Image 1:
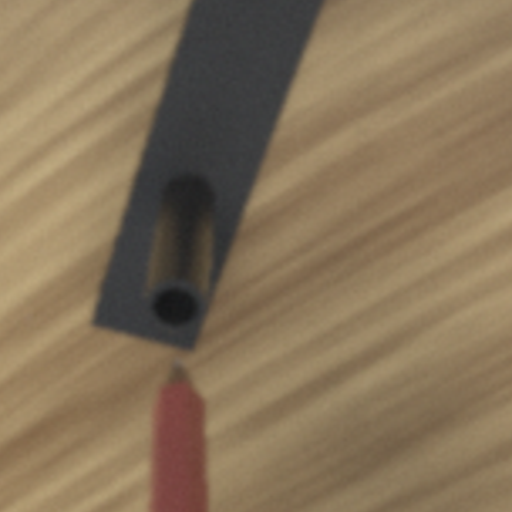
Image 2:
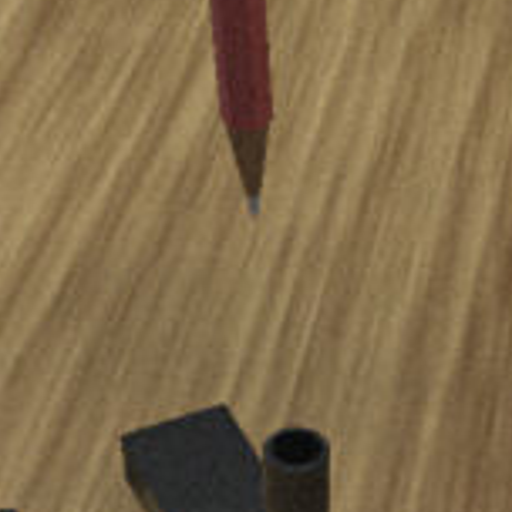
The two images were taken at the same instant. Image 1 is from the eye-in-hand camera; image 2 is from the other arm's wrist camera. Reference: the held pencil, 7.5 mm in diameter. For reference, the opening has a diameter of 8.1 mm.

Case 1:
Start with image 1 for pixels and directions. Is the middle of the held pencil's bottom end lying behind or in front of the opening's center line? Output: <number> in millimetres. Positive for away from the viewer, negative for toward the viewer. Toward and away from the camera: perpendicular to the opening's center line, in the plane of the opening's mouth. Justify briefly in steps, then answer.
Image 1: leading end at [178, 360], opening at [175, 306]
Image 2: leading end at [255, 217], opening at [296, 448]
Let g be the gap along the axis, d the offset away from image 1's camera, and s the offset to the right in image 1
s ≈ 1.5 mm
In image 1 it looks 8.1 mm out along the axis: 0.5 g + 0.87 d - 0.01 s = 8.1
In image 2 it looks 33.6 mm out along the axis: 0.72 g - 0.57 d + 0.4 s = 33.6
Solving: g = 36.6 mm, d = -11.7 mm
Final answer: -11.7
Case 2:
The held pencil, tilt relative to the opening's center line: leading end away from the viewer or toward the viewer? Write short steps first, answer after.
If it were straight, the held pencil would be seen about 32° from end-on
It's seen about 24° from end-on
Its rear end leans 32 - 24 = 8° toward the viewer, so its leading end points away from the viewer
Final answer: away
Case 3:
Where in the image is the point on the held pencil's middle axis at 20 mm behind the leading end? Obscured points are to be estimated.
[178, 419]
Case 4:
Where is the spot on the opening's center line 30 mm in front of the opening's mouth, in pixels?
[164, 398]
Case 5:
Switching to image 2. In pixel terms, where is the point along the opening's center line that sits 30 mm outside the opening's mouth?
[294, 298]
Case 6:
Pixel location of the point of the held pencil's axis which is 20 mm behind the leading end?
[244, 85]
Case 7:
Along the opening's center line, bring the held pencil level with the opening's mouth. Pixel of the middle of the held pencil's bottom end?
[262, 404]
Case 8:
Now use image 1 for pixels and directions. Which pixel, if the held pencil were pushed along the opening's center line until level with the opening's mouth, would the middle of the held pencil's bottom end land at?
[190, 250]
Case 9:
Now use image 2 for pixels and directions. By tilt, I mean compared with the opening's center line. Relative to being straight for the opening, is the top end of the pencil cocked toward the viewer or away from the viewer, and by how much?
Away from the viewer, 8°
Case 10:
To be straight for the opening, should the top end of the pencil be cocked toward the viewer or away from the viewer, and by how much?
Toward the viewer, 8°
